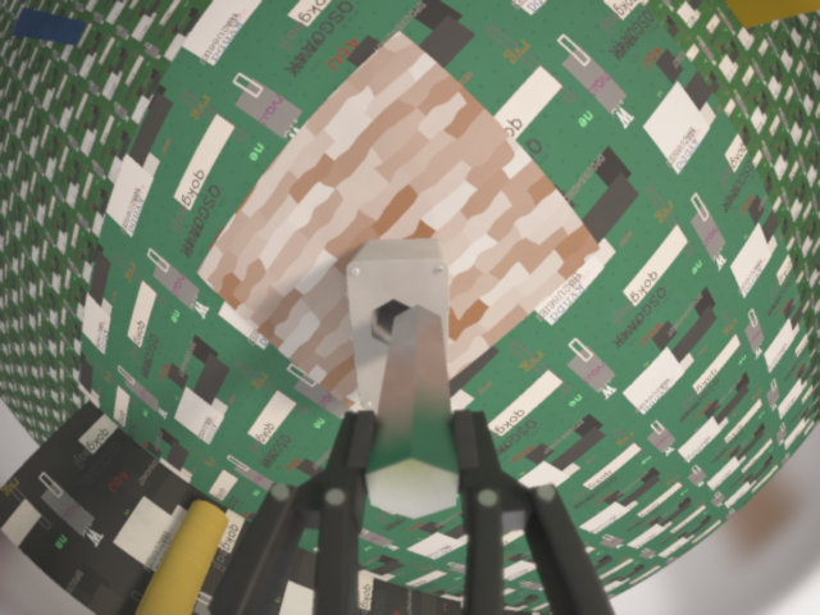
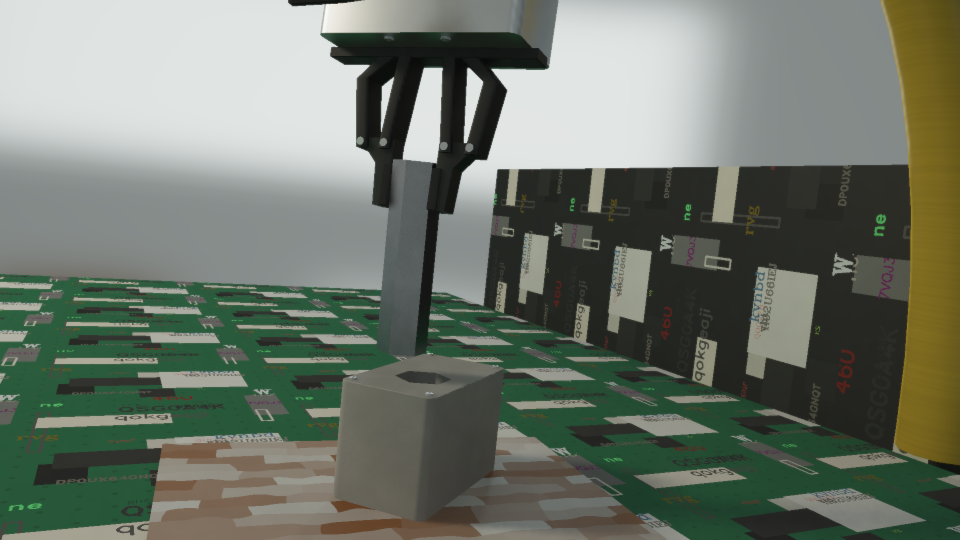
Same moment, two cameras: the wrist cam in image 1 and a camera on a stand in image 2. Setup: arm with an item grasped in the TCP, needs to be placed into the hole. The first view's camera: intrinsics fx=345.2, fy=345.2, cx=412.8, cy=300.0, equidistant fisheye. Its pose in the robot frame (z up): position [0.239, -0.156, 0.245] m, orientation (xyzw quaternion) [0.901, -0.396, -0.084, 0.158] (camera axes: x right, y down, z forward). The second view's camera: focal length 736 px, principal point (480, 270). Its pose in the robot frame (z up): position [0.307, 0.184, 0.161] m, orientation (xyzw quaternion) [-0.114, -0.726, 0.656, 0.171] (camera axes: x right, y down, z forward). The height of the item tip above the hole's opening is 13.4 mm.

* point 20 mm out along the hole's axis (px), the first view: (392, 340)
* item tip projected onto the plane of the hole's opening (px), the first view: (418, 318)
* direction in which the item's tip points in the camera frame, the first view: [0.03, -0.35, 0.94]
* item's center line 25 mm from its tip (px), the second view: (405, 307)
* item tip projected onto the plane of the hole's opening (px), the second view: (399, 374)
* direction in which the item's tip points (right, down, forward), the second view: [-0.10, 0.99, 0.08]
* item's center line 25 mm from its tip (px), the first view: (417, 351)
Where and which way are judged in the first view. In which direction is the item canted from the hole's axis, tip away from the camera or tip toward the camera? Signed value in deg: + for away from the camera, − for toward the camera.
0.0
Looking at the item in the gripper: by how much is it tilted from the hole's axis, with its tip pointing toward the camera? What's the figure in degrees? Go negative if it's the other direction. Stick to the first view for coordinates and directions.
0.0
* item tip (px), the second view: (401, 350)
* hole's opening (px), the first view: (394, 324)
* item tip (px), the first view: (418, 328)
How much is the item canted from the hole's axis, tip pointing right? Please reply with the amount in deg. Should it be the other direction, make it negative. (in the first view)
0.0
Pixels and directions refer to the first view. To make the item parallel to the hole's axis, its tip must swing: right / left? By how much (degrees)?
0.0 deg
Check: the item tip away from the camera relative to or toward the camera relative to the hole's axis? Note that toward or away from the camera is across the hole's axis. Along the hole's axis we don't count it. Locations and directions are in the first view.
toward
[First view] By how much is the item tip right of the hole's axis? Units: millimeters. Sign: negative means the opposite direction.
13.1
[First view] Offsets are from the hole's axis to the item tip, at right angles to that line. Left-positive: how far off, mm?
-13.1 mm
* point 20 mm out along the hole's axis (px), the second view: (426, 342)
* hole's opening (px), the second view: (423, 377)
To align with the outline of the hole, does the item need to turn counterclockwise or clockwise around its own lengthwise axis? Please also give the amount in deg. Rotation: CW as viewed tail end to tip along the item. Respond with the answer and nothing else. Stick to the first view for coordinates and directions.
0.2 deg clockwise
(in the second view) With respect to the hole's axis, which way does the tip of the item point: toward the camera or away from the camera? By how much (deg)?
0.0 deg
